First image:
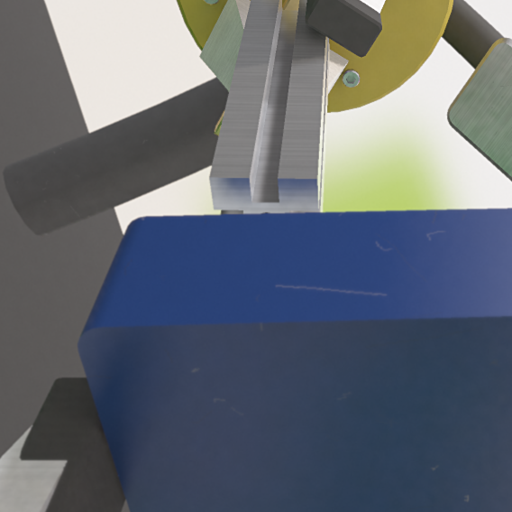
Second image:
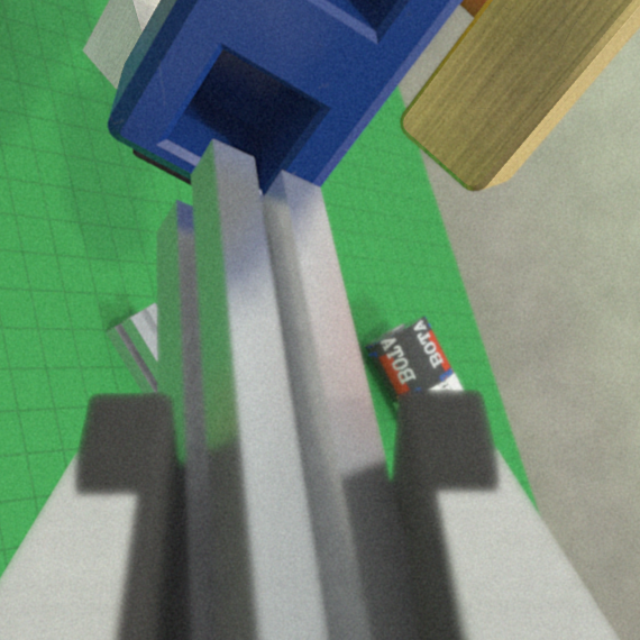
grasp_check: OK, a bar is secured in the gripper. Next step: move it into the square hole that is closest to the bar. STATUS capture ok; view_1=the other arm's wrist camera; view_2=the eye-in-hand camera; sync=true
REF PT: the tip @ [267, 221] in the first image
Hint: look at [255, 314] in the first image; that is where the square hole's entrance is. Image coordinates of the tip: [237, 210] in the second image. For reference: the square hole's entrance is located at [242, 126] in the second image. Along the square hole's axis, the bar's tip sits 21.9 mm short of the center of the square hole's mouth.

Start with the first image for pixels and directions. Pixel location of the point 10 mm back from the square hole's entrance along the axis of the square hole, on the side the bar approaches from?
[262, 268]
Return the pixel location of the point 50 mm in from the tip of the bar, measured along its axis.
[288, 62]
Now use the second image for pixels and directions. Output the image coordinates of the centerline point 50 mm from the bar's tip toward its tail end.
[277, 544]
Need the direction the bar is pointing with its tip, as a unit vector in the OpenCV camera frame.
[-0.09, -0.65, 0.75]
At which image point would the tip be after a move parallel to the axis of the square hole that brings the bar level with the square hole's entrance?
[241, 128]
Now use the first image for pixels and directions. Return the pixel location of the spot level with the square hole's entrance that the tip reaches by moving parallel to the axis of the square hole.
[252, 314]
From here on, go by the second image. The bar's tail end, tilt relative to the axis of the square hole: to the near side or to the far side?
Far side
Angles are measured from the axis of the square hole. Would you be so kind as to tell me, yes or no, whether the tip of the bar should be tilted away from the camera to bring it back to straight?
Yes
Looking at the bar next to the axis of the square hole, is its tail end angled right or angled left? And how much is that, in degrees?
Right, 5°
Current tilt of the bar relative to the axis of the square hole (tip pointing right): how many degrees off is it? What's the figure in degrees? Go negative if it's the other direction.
-5
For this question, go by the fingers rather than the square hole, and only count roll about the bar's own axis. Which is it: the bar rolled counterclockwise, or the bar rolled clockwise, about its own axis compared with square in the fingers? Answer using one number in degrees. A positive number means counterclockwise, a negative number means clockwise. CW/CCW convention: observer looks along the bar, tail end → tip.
-31
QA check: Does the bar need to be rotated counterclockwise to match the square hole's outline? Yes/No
No
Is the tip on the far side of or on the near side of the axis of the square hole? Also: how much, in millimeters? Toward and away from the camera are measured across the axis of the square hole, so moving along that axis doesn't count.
Far side, 0.3 mm
